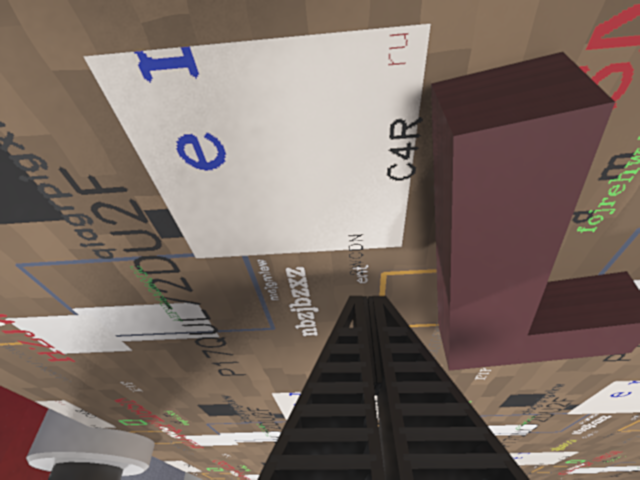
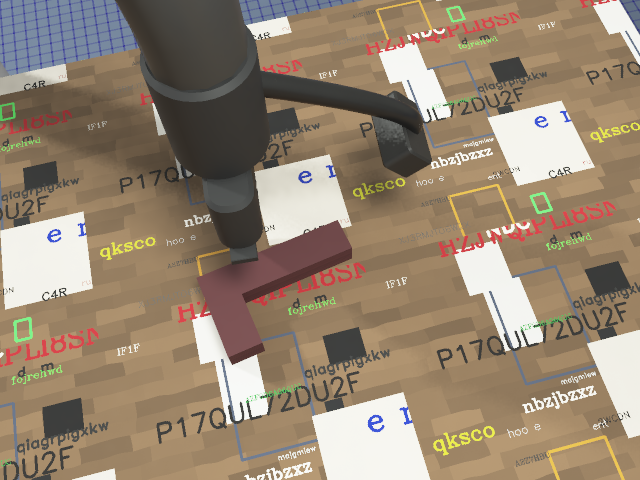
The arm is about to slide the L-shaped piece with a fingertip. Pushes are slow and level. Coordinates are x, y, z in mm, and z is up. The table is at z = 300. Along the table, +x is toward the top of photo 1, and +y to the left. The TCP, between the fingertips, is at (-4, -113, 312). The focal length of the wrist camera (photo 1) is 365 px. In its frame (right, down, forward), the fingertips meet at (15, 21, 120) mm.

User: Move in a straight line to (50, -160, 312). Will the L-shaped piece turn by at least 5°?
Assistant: Yes.
